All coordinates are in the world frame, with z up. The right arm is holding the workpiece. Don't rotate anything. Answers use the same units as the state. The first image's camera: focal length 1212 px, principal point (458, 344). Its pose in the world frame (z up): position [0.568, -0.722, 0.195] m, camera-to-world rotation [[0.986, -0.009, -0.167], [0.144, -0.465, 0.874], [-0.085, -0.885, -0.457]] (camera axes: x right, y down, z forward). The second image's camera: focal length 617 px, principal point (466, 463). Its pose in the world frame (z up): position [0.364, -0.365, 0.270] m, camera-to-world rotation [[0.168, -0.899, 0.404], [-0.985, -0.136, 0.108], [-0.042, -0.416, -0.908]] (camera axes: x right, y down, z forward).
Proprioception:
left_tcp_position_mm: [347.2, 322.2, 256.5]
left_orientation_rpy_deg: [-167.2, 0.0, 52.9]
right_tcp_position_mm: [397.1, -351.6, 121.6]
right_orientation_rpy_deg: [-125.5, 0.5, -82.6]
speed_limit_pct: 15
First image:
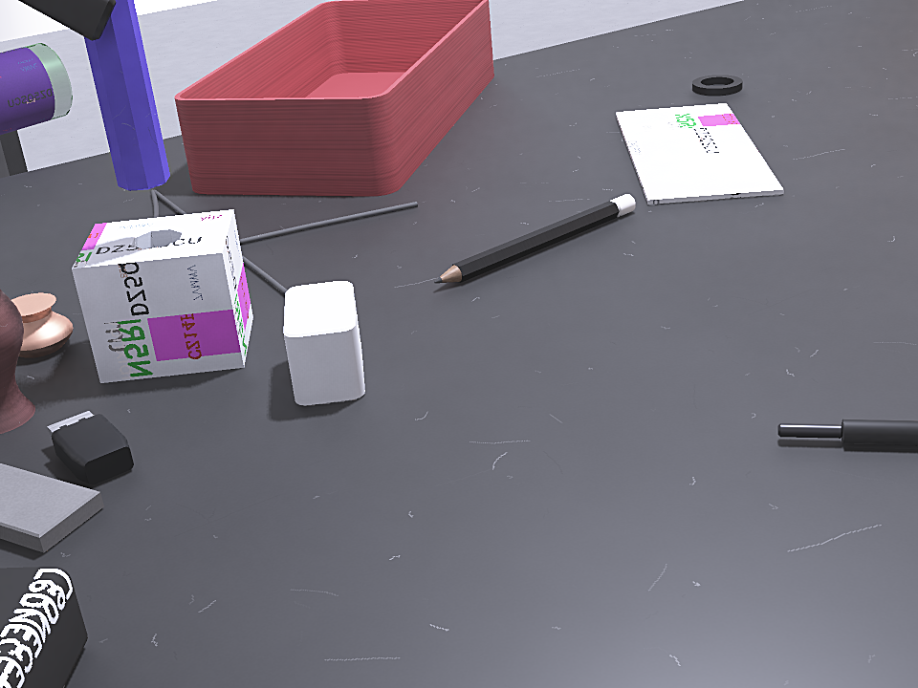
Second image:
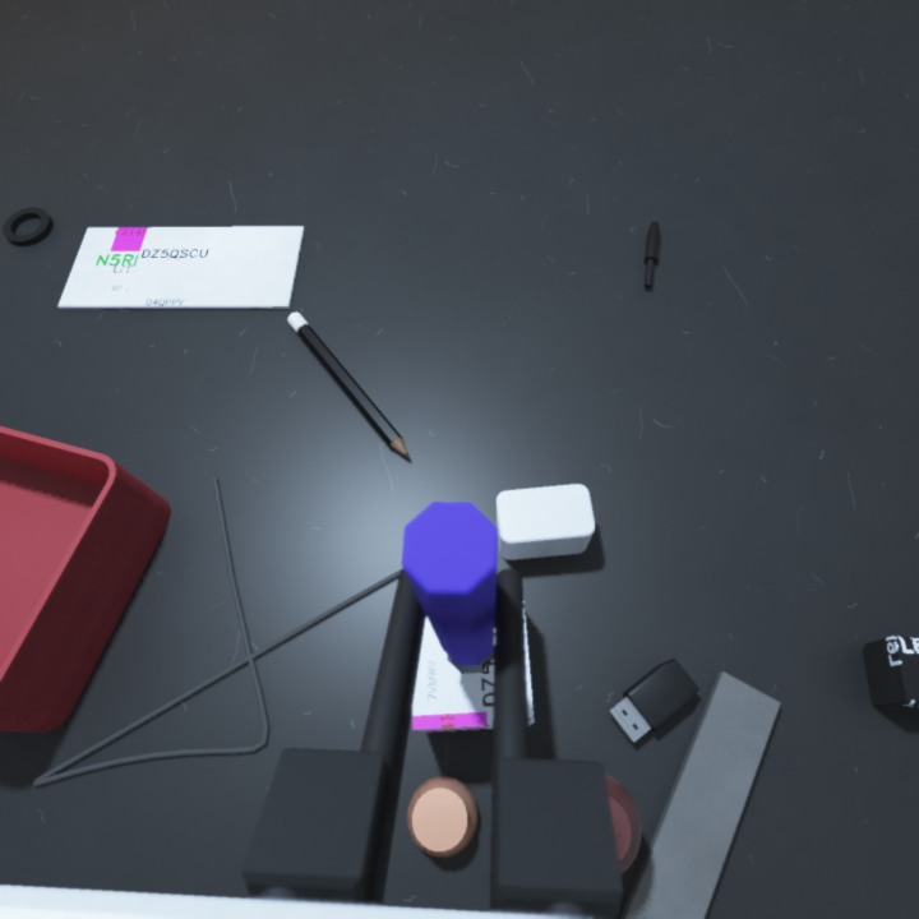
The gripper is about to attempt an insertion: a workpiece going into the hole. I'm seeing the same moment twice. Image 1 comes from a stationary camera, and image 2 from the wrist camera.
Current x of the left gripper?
347.2 mm
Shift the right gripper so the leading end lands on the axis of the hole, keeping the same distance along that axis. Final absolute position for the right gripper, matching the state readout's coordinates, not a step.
[397.1, -351.6, 121.6]
